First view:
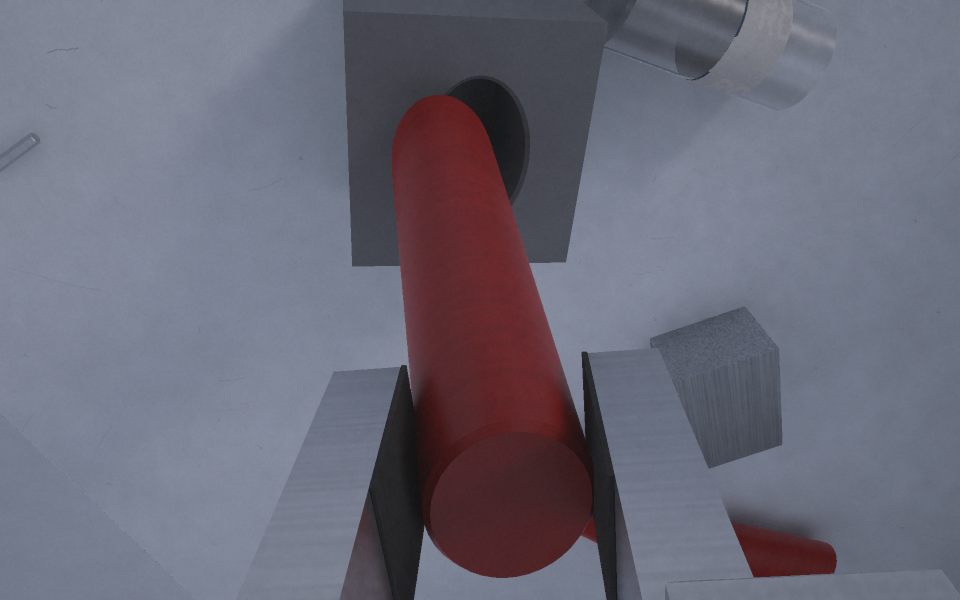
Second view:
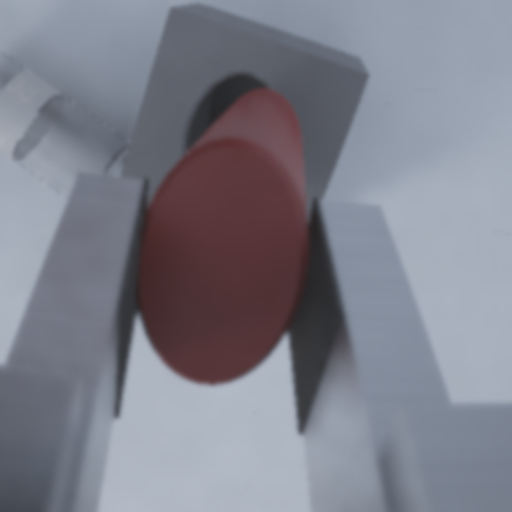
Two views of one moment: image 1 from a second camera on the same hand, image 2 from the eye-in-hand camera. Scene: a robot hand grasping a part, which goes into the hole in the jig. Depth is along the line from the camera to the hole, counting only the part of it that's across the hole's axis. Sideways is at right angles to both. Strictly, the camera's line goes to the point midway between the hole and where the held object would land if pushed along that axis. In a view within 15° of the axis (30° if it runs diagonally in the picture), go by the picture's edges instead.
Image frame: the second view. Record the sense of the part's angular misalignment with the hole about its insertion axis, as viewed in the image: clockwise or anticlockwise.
anticlockwise
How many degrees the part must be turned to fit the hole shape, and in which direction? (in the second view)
10° clockwise
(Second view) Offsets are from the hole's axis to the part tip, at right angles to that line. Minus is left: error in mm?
8.5 mm
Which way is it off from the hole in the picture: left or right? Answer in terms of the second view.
Right
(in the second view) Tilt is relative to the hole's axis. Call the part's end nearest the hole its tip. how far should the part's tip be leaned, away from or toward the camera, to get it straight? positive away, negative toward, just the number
-5°
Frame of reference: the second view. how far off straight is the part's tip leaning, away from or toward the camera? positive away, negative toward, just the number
+5°
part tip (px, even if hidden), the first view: [443, 168]
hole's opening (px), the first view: [475, 158]
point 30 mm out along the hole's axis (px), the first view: [498, 218]
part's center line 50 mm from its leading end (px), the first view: [471, 311]
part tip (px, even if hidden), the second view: [257, 156]
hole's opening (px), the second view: [230, 140]
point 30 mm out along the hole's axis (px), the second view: [213, 170]
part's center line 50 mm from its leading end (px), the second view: [242, 200]
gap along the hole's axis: 6.0 mm
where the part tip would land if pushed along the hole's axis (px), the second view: [259, 150]
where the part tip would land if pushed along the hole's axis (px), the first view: [440, 157]
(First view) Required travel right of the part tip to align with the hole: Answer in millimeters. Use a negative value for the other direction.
8.0
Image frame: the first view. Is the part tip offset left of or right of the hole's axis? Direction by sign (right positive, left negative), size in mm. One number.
-8.0
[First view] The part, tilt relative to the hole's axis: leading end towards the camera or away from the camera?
towards
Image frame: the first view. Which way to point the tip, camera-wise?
Away from the camera.
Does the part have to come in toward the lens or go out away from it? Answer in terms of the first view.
out
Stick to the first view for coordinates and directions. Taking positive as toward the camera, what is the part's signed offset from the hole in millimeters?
+3.1 mm
